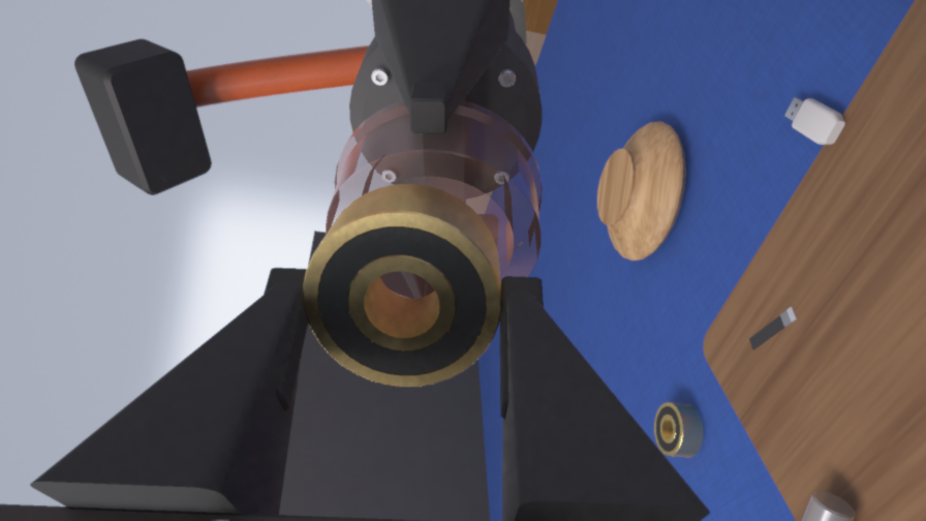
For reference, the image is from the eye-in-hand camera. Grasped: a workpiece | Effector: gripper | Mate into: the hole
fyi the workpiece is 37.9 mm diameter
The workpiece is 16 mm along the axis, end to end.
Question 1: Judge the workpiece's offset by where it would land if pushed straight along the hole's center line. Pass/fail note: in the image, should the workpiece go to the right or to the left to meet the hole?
To the right
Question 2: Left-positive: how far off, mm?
4.2 mm
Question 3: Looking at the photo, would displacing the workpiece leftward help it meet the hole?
No
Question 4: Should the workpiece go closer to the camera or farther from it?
Farther
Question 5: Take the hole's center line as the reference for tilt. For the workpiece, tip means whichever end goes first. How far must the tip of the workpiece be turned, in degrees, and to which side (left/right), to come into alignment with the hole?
2 degrees, left
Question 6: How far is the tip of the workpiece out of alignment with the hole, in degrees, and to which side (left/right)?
2 degrees, right
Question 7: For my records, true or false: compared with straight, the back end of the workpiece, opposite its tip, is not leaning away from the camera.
True
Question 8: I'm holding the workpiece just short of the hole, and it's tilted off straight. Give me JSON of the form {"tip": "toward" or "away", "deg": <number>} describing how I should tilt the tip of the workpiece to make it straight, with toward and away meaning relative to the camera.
{"tip": "toward", "deg": 16}
